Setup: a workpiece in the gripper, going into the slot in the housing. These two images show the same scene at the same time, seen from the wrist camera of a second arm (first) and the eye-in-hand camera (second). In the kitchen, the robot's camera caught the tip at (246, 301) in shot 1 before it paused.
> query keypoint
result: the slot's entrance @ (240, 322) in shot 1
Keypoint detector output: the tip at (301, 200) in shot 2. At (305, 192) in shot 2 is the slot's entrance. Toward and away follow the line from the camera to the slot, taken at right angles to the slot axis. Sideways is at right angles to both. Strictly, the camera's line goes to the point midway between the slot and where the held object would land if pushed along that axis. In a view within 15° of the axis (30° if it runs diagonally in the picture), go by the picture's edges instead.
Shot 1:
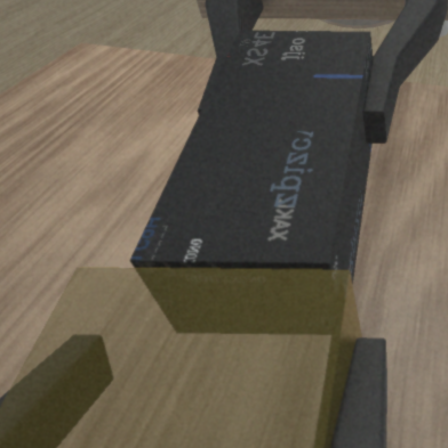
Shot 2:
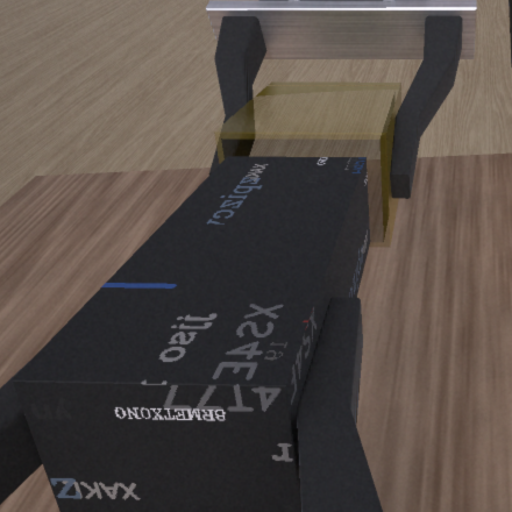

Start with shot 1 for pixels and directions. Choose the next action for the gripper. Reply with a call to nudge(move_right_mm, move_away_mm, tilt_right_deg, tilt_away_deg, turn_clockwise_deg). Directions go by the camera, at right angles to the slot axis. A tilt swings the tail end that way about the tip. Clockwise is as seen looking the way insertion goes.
nudge(0.0, 0.0, 0, 0, 0)

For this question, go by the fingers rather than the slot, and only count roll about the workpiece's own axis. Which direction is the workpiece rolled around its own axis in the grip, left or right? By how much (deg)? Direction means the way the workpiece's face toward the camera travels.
0.0°

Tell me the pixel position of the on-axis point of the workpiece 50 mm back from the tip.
(293, 134)

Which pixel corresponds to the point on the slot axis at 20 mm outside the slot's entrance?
(263, 240)

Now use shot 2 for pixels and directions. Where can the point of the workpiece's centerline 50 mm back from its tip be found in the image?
(236, 319)

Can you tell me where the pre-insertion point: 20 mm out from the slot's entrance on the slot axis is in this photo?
(286, 228)

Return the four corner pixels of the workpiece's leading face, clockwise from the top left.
(227, 156), (366, 157), (370, 241), (240, 240)

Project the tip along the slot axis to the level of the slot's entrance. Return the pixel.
(305, 192)

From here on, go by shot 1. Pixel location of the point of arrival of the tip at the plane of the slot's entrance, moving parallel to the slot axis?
(240, 322)
